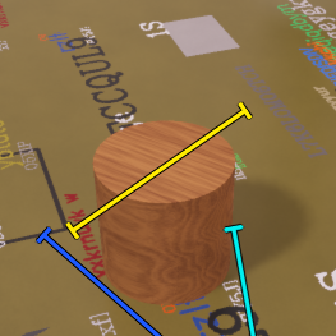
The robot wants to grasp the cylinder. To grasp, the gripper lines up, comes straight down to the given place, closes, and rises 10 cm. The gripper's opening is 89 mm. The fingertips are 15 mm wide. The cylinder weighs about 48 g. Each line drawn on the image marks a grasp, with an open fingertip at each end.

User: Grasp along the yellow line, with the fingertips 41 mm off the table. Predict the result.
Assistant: It's held firmly, and lifts cleanly.
